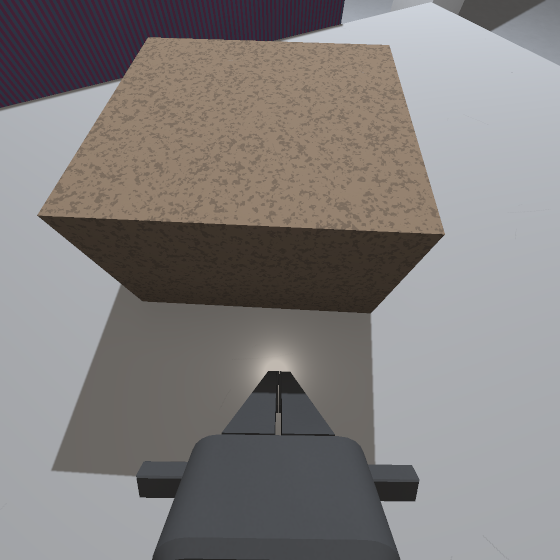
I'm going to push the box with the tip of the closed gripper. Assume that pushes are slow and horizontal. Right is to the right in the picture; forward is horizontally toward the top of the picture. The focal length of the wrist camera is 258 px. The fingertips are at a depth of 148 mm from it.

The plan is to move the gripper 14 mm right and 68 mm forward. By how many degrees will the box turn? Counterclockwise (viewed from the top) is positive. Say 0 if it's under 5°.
7
